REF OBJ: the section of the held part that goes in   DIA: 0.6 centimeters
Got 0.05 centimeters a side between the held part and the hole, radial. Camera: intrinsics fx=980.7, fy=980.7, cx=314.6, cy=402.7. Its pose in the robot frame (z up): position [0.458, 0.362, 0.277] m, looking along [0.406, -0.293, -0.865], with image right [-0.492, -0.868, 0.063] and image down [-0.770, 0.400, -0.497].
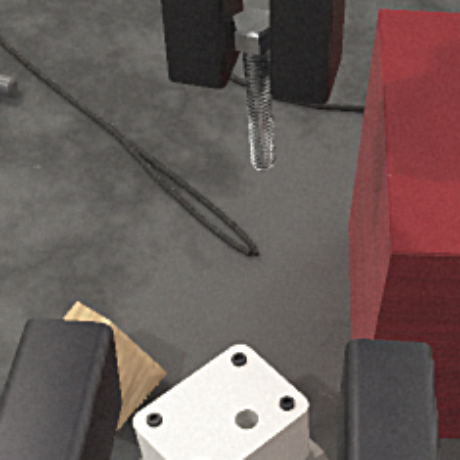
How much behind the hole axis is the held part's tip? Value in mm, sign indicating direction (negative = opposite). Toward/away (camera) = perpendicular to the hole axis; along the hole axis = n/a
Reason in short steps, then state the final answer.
Tip at [263, 163], hole at [246, 419]
Gap along the axis ≈ 70.2 mm
Pushed straight in, it lands at [275, 339]
Its miss has a component of 77.0 px away from the viewer
Scale that way ≈ 2.72 px/mm
Offset = 77.0 / 2.72 = 28.3 mm
Final answer: 28.3

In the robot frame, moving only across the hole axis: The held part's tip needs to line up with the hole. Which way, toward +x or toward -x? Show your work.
Move to the right ≈ -10.6 mm, along [-0.40, -0.92, 0.06]
Move away from the viewer ≈ -28.3 mm, along [0.91, -0.40, -0.08]
x: -10.6 × -0.4 + -28.3 × 0.91 = -21.5 mm
Final answer: -x

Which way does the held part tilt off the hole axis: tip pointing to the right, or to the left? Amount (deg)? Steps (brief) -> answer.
Tip at [263, 163]
30 mm back along its center line: [256, 59]
If it were straight, that would be at [256, 59]
The difference has a component of 0.3 px to the left
At about 4.52 px/mm, that's 0.3 / 4.52 = 0.1 mm
Its back end leans asin(0.1 / 30) = 0° that way
Final answer: 0°

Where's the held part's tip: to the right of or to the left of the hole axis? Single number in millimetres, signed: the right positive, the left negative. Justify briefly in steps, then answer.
Tip at [263, 163], hole at [246, 419]
Gap along the axis ≈ 70.2 mm
Pushed straight in, it lands at [275, 339]
Its miss has a component of 35.7 px to the right
Scale that way ≈ 3.37 px/mm
Offset = 35.7 / 3.37 = 10.6 mm
Final answer: 10.6

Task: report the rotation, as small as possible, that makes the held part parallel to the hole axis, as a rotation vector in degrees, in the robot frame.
[0, 0, 0]

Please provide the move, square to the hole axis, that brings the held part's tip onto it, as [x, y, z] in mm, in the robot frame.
[-21.5, 21.1, 1.7]
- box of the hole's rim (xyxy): [234, 409, 258, 429]
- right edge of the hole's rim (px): [258, 418]
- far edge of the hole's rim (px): [246, 409]
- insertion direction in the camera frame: [0.01, 0.56, 0.83]
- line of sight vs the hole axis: 34°
